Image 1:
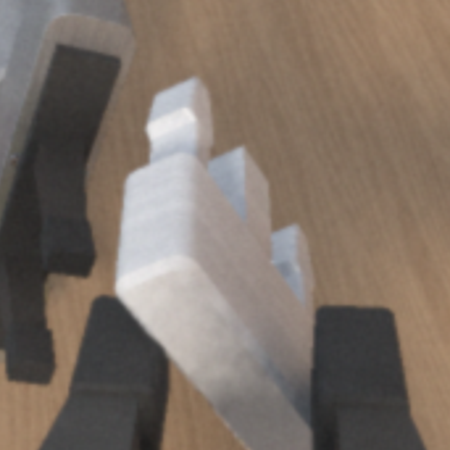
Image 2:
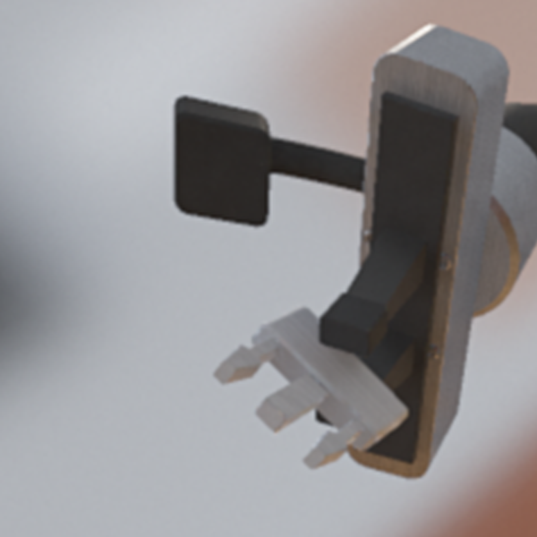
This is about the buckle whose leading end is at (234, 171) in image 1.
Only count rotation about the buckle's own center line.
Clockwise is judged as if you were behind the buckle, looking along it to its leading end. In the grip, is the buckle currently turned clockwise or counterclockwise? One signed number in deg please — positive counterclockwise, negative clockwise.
29
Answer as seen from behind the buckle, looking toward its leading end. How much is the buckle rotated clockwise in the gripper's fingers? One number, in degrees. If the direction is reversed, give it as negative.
-29
